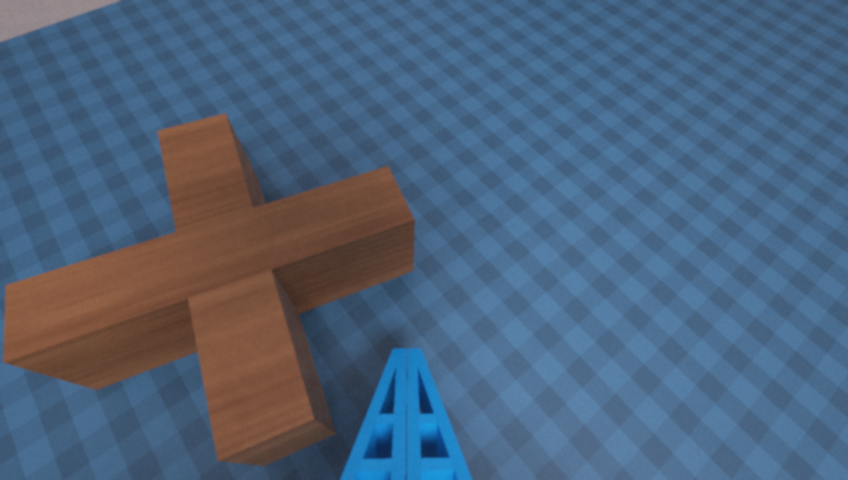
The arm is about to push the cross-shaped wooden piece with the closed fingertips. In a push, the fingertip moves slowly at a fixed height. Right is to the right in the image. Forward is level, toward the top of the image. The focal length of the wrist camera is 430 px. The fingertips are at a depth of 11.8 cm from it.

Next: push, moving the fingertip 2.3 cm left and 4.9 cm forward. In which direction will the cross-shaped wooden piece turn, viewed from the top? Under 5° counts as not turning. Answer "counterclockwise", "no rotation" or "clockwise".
counterclockwise
